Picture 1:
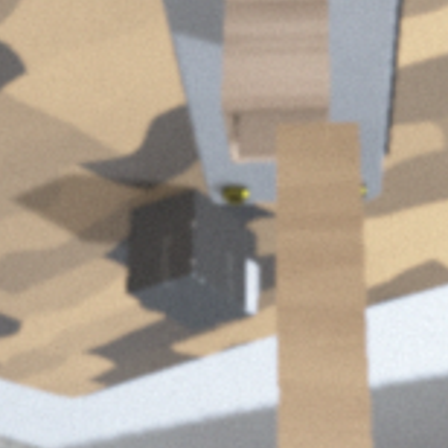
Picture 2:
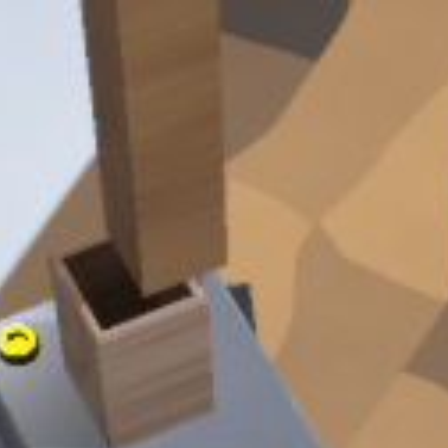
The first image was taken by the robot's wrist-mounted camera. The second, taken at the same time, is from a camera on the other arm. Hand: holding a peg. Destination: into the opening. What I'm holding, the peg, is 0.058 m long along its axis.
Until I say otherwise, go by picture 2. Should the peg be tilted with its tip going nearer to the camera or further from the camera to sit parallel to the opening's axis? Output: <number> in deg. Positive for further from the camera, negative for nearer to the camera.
0
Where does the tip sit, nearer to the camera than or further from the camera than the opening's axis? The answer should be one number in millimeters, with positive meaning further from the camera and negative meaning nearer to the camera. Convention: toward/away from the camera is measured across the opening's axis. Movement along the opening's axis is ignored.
+2.1
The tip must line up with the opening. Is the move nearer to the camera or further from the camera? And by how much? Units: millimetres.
nearer, 2.1 mm
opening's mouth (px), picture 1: (278, 135)
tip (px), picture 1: (318, 144)
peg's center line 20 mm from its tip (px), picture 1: (321, 277)
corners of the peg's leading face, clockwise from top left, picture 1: (276, 123), (359, 122), (356, 164), (280, 166)
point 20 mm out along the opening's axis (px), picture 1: (278, 265)
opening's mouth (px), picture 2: (127, 276)
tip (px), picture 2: (166, 247)
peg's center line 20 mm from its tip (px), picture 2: (157, 120)
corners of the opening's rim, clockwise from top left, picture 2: (60, 258), (151, 223), (194, 295), (102, 331)
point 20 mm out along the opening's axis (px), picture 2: (113, 152)
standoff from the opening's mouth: 1.9 mm
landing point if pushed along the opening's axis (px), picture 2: (167, 258)
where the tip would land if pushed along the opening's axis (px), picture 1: (317, 133)
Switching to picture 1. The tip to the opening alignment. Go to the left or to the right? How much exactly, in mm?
left, 5.3 mm
